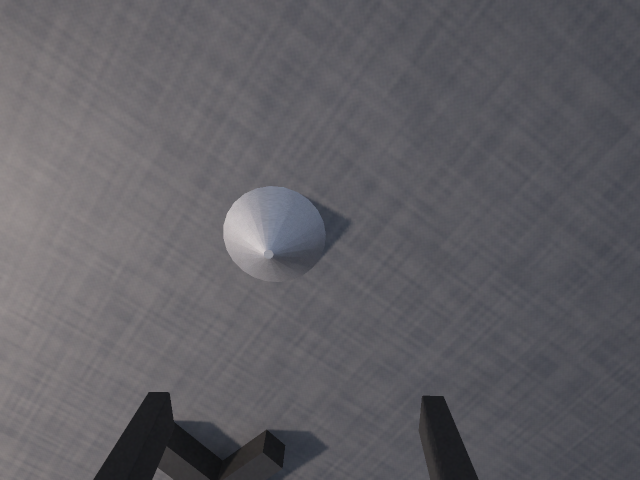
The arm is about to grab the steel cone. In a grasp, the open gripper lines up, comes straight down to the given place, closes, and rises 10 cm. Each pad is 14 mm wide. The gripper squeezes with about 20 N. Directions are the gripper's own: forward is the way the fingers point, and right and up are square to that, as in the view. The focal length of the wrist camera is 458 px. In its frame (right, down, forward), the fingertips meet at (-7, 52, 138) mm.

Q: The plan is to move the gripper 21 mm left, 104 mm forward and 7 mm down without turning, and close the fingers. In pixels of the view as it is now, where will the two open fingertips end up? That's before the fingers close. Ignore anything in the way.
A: (197, 278) and (341, 279)

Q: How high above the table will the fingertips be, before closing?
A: 9 mm

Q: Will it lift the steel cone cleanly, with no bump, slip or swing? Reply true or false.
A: false

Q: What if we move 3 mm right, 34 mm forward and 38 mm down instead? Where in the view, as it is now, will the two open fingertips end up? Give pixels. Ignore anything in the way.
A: (219, 425) and (406, 428)

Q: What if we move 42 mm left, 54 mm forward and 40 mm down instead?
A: (129, 394) and (296, 396)

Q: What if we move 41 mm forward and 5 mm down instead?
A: (207, 344) and (400, 347)
